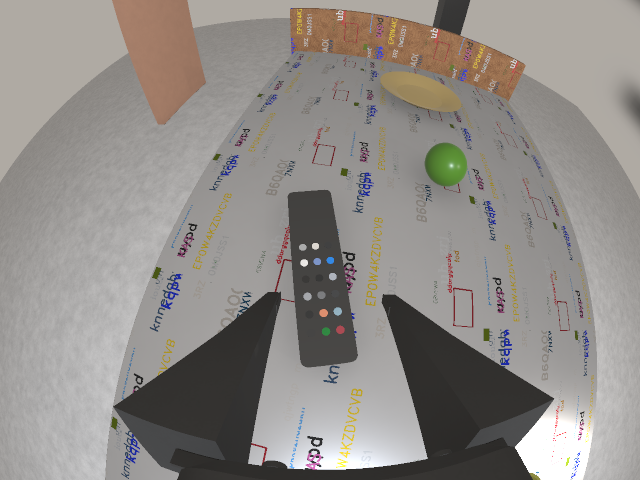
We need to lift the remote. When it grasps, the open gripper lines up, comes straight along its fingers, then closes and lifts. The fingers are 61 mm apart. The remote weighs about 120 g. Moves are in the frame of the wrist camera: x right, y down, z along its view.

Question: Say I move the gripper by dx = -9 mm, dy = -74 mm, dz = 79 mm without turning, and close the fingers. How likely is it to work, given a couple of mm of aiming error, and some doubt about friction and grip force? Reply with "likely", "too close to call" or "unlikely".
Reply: unlikely
